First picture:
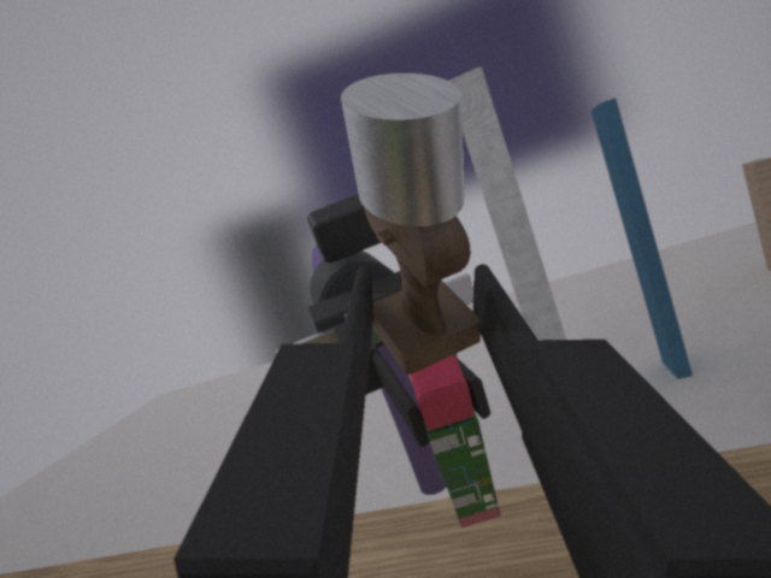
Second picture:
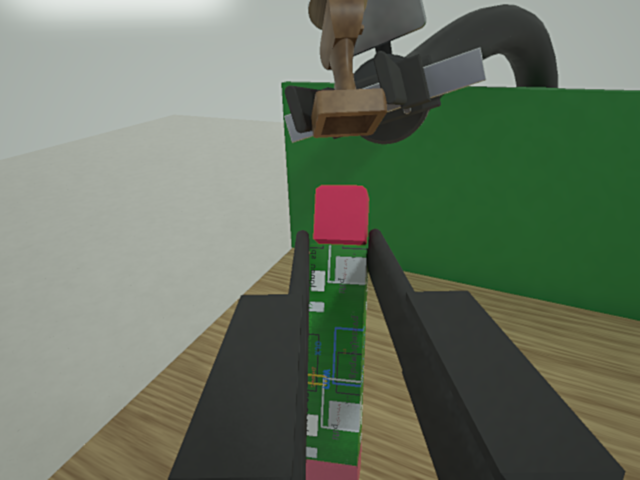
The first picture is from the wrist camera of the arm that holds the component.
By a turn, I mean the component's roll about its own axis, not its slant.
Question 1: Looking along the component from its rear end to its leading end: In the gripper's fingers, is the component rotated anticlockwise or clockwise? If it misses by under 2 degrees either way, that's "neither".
anticlockwise
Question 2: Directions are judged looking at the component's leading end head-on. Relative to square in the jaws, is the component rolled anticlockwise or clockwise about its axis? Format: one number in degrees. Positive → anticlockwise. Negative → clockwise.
-26
